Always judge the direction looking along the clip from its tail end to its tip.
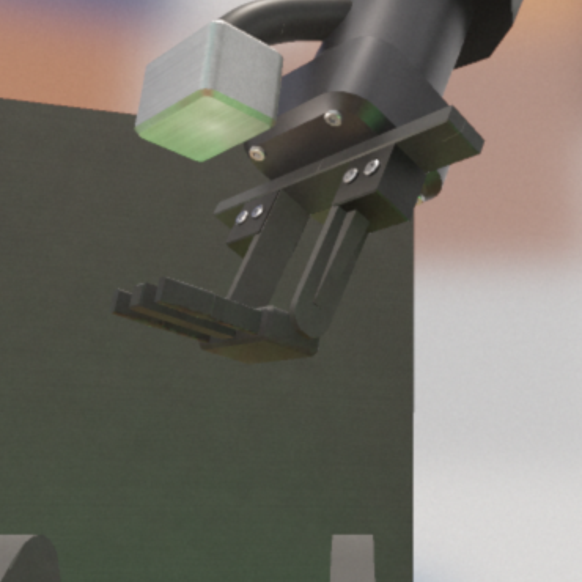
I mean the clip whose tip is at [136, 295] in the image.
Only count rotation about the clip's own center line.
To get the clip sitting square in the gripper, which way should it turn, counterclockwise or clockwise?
clockwise

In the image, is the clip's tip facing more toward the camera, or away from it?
toward
